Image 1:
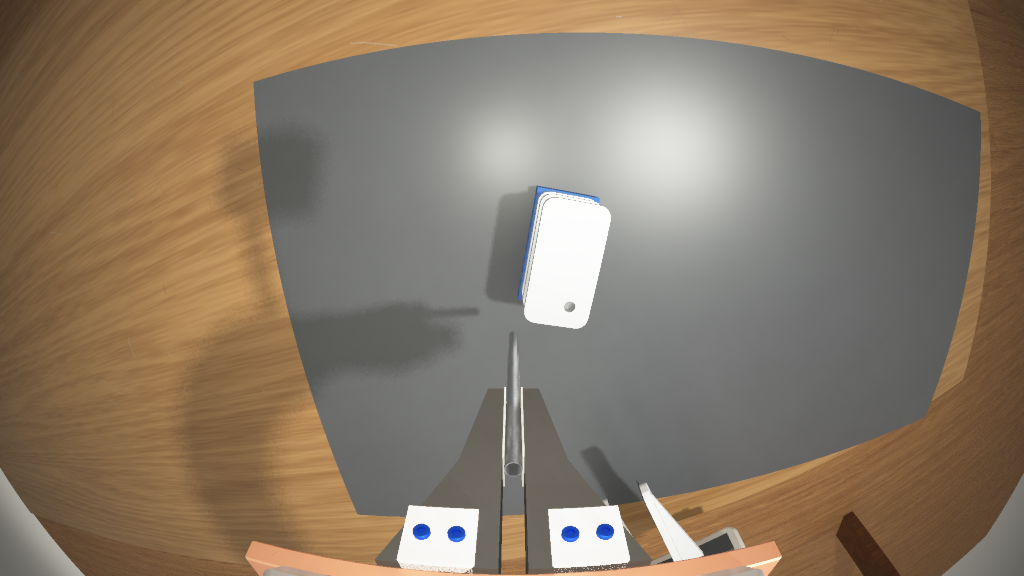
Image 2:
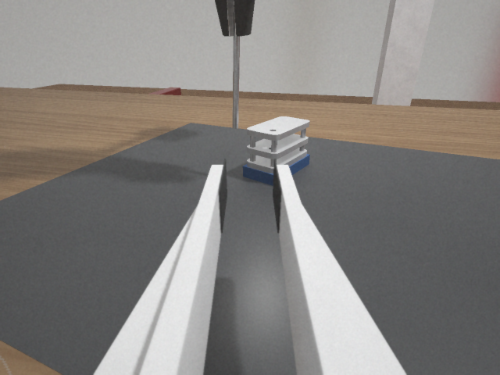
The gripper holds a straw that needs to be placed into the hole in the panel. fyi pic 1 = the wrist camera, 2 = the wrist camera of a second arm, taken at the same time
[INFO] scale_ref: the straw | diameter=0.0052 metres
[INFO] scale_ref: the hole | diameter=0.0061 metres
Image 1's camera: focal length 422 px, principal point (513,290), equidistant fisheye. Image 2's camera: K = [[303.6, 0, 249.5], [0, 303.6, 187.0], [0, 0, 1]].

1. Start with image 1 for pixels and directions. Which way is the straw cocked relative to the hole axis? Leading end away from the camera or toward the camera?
away
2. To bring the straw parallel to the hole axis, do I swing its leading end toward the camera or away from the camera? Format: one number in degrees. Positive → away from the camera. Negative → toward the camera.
-5
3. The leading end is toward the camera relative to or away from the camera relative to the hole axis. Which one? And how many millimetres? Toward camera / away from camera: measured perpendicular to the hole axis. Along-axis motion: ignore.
away, 8.9 mm
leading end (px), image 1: (513,336)
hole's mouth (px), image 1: (569,306)
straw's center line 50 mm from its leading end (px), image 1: (513,377)
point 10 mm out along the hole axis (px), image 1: (572,314)
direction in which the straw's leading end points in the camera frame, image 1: [0.00, -0.24, 0.97]
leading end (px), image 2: (235,128)
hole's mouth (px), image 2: (272,130)
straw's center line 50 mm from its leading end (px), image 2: (236,65)
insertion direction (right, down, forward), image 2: [-0.01, 0.90, 0.44]
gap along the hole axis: 1.9 mm
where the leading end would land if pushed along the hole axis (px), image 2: (235,130)
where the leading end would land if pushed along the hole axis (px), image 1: (513,334)
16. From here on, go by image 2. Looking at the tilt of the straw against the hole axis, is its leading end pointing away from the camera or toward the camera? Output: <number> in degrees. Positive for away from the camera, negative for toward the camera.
-5
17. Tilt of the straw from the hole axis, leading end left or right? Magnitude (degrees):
left, 1°
